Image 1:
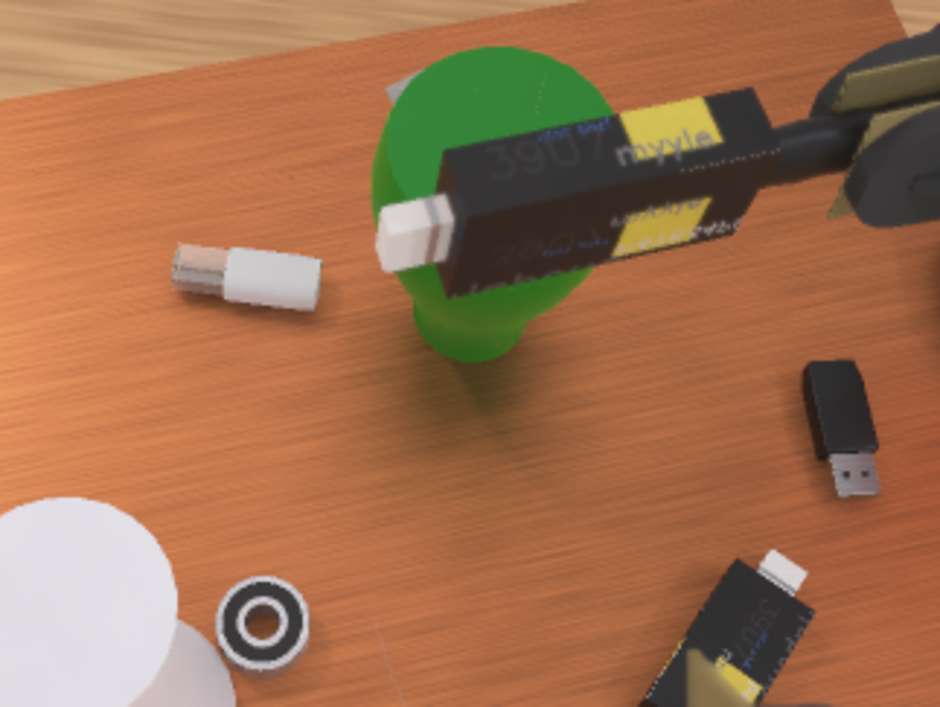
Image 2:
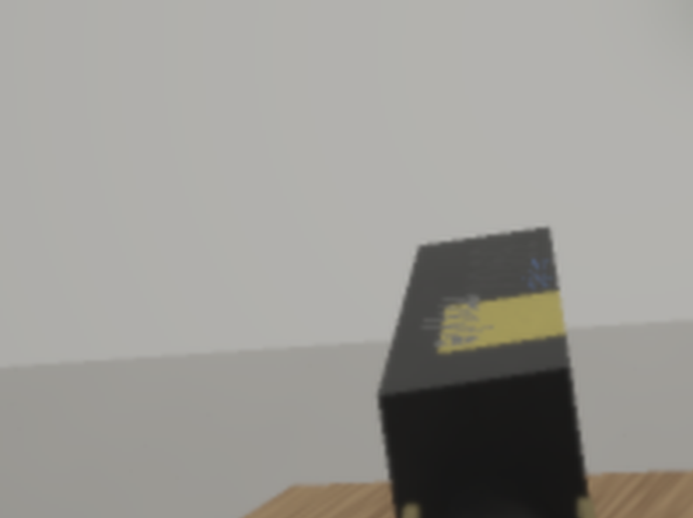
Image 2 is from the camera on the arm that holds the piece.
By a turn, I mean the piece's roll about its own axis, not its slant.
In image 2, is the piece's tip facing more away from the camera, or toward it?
Away

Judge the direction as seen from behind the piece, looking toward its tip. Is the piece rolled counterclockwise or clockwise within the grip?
Counterclockwise

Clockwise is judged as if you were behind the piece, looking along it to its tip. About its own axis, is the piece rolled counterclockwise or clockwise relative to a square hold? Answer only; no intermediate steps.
Counterclockwise

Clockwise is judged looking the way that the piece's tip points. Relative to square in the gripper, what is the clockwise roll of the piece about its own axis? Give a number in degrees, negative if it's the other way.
-7

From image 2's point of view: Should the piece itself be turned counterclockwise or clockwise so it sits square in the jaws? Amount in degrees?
Clockwise, 7 degrees
